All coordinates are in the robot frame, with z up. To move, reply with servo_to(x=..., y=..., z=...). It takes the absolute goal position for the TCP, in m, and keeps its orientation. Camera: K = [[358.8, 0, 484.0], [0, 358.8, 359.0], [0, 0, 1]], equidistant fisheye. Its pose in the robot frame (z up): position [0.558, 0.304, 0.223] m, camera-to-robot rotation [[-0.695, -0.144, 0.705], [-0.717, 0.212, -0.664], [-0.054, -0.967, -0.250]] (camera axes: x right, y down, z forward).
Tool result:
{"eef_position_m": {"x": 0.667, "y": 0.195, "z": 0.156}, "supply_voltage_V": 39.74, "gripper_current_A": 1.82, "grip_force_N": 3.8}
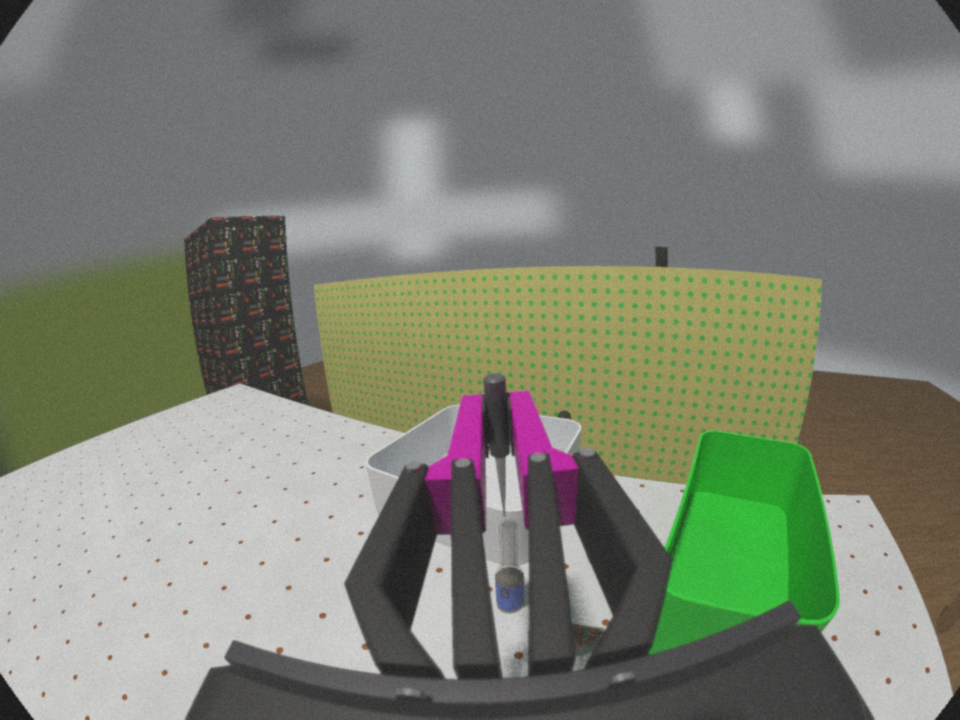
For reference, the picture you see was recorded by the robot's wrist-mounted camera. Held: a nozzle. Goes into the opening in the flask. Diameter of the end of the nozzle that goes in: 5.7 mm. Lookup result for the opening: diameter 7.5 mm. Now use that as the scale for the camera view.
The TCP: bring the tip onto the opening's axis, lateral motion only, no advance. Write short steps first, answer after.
Now at {"x": 0.667, "y": 0.195, "z": 0.156}
Move by {"x": 0.010, "y": -0.013, "z": 0.000}
x: 0.667 + 0.010 = 0.677
y: 0.195 - 0.013 = 0.182
z: 0.156 + 0.000 = 0.156
Final answer: servo_to(x=0.677, y=0.182, z=0.156)
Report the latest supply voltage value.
39.74 V
